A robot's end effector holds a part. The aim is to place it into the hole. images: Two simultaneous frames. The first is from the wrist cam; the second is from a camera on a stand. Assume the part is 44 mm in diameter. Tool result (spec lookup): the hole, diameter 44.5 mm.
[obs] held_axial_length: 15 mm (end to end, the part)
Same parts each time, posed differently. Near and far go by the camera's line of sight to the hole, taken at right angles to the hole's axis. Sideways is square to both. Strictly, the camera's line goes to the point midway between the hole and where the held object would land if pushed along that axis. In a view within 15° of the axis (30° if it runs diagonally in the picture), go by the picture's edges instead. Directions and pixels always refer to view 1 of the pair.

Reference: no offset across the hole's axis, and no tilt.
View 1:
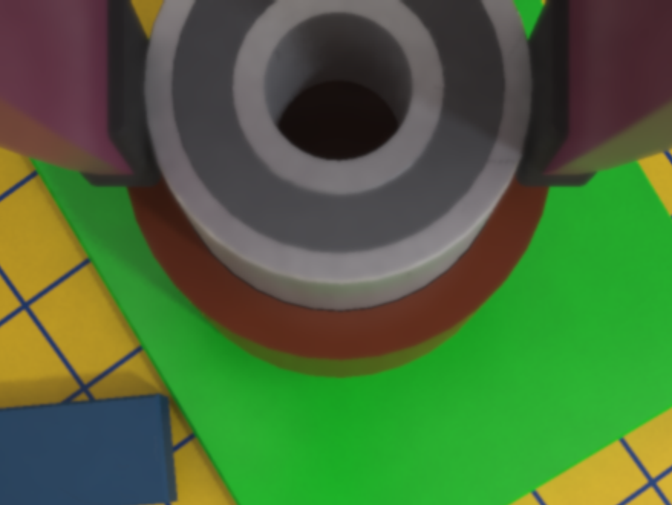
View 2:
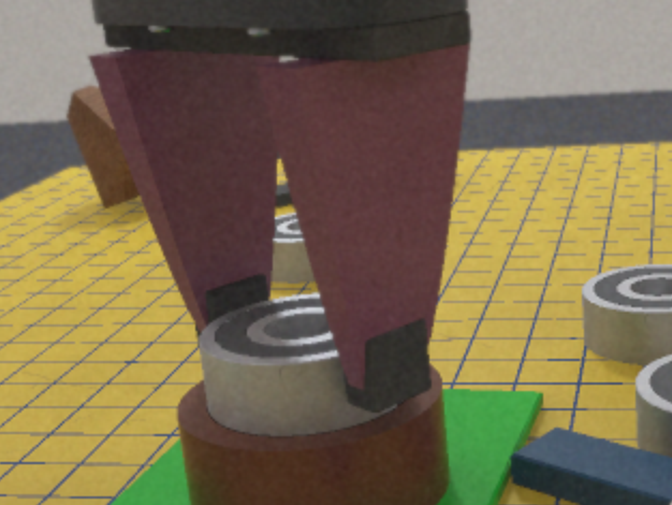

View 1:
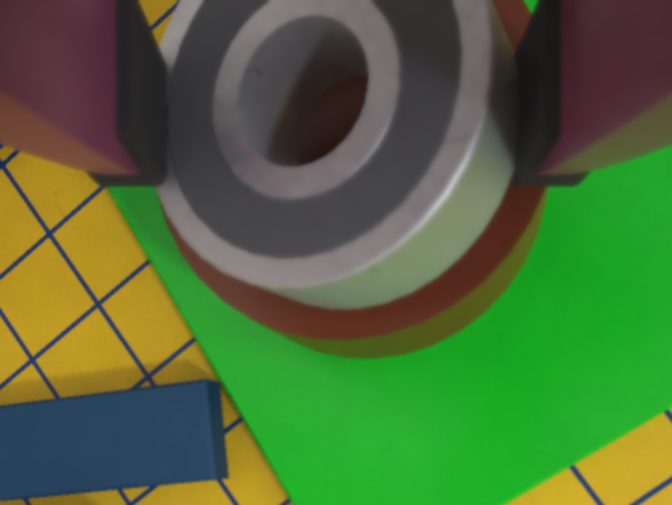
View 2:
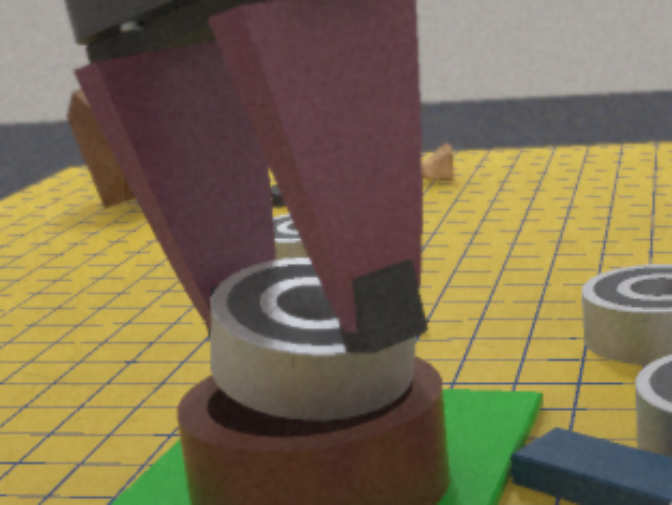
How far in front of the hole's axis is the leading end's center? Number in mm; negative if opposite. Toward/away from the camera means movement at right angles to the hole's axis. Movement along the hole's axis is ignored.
+3.9
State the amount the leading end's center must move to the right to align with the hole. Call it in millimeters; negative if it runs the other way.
-0.8
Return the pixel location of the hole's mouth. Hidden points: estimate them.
(344, 133)

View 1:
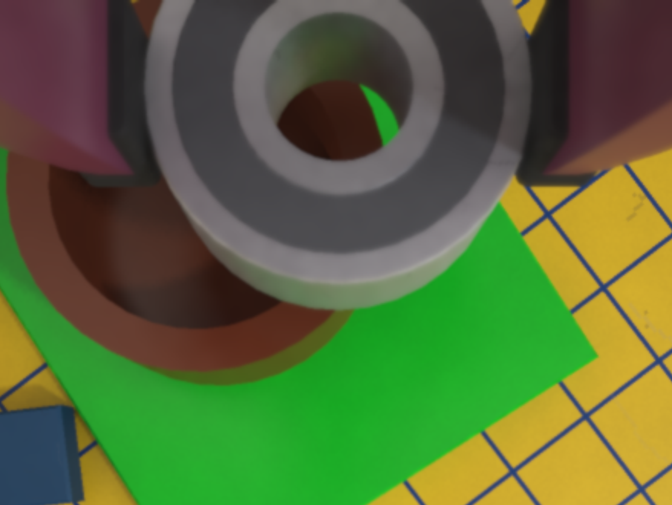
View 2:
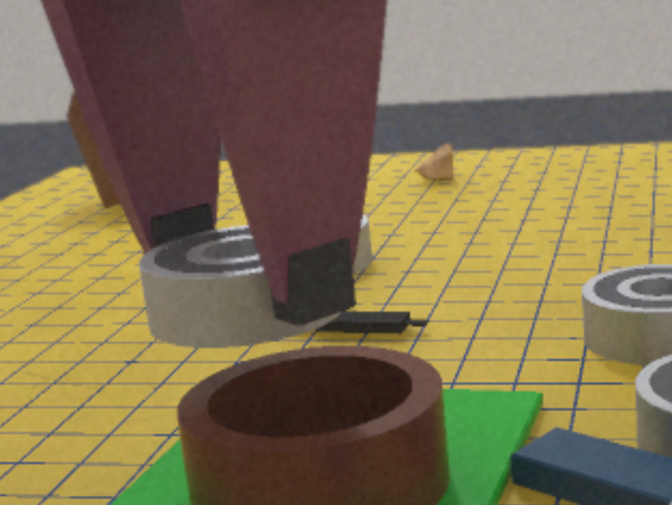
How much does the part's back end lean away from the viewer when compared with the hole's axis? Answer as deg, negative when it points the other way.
-0.4
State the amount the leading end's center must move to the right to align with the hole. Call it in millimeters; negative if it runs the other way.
-20.5
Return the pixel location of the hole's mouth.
(196, 181)

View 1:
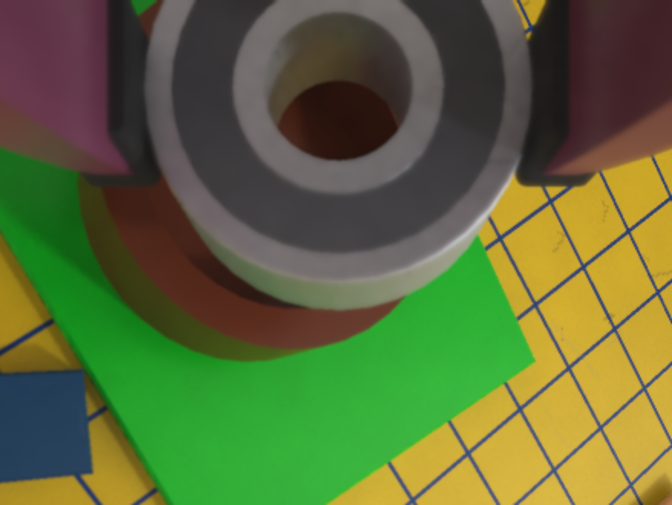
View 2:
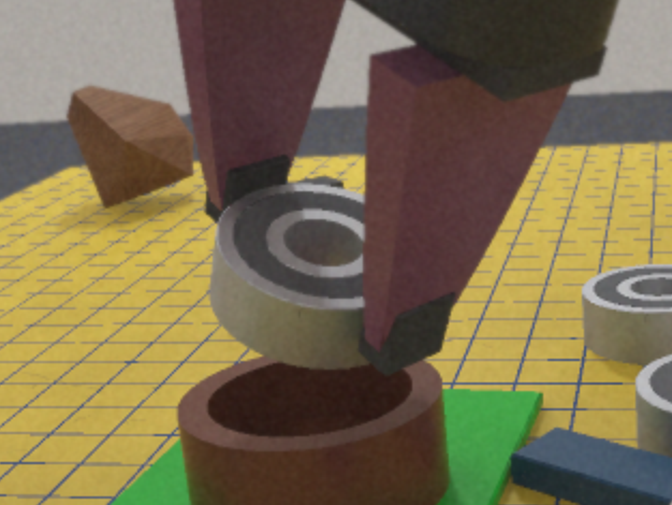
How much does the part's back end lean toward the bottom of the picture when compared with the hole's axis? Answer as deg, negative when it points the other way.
-1.7
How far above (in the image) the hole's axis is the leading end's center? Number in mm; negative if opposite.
-3.6
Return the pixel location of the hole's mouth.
(284, 165)
